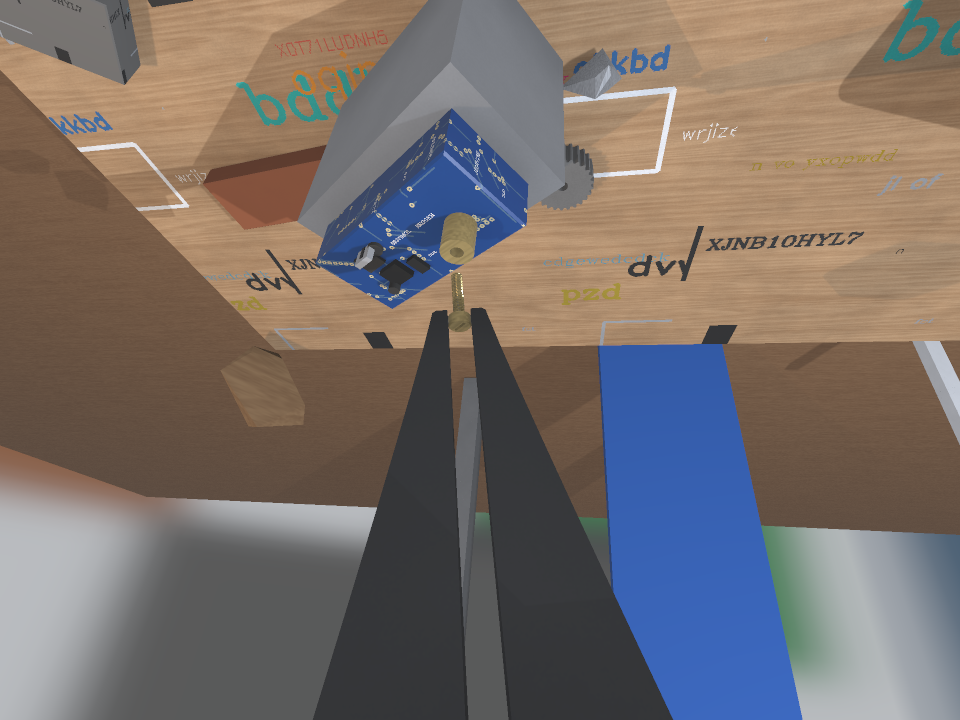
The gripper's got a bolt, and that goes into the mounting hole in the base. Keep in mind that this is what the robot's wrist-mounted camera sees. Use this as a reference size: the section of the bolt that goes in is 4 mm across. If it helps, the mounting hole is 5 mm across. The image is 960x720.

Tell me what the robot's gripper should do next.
Tilt the bolt's back end 9° left, pivoting on its leading end. Shift the bolt 1.0 mm left and 3.8 mm towards the camera. Then slide it straight in.
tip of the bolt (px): (456, 275)
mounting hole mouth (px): (456, 252)
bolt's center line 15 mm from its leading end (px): (458, 311)
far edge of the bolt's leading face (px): (456, 279)
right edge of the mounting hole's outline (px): (463, 253)
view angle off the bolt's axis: 51°
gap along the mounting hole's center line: 7.1 mm
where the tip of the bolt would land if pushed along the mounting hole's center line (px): (458, 260)
